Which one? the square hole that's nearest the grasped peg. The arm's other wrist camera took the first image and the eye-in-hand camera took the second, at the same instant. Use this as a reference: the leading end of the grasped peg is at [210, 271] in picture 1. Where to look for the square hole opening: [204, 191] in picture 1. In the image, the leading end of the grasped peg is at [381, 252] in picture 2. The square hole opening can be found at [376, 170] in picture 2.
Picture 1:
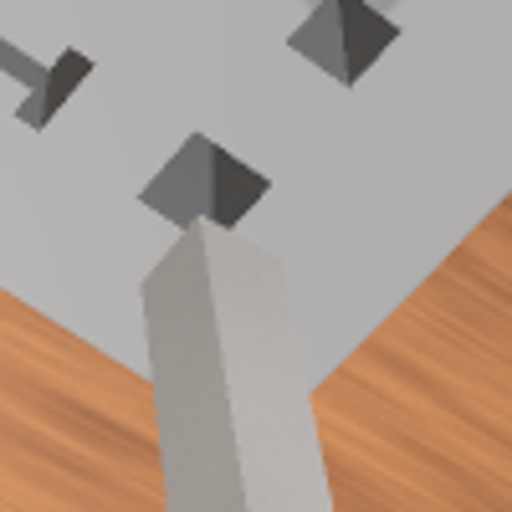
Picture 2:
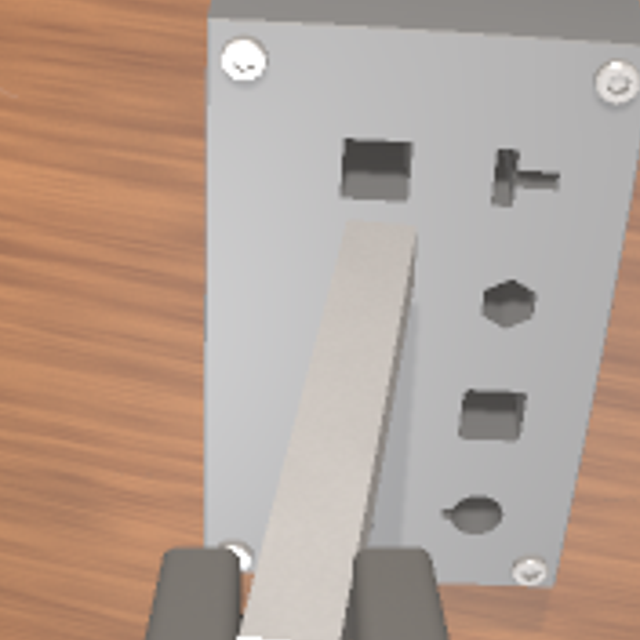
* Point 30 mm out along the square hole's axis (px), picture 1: [202, 350]
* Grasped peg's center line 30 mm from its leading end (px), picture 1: [244, 476]
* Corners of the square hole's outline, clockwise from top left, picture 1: [195, 130], [273, 183], [212, 249], [135, 198]
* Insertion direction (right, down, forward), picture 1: [-0.03, -0.56, 0.83]
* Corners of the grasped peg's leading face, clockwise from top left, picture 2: [347, 219], [417, 225], [414, 284], [345, 278]
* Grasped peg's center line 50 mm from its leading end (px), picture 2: [329, 490]
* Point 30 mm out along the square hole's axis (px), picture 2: [376, 281]
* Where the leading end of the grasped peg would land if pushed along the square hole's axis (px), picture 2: [380, 182]
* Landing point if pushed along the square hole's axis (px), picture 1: [210, 173]
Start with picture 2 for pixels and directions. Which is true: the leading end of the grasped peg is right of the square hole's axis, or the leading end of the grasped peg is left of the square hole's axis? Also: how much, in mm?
Right, 0.6 mm
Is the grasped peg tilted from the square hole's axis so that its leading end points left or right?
Right
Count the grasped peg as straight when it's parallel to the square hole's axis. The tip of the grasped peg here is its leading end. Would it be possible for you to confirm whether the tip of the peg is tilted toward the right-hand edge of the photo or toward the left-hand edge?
It is tilted toward the right-hand edge.
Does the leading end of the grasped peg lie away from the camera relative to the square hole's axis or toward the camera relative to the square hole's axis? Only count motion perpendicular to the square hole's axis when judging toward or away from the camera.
Away
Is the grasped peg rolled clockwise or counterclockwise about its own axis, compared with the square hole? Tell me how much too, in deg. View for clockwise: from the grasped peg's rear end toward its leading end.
Counterclockwise, 2°
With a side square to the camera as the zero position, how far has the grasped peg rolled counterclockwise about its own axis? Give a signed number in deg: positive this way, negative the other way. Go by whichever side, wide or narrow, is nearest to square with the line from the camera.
+8
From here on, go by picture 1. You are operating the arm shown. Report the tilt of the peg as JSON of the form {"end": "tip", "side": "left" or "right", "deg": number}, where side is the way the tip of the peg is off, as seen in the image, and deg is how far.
{"end": "tip", "side": "left", "deg": 6}
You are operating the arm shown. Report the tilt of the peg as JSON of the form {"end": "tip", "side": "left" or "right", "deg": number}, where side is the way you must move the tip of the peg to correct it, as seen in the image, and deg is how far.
{"end": "tip", "side": "right", "deg": 6}
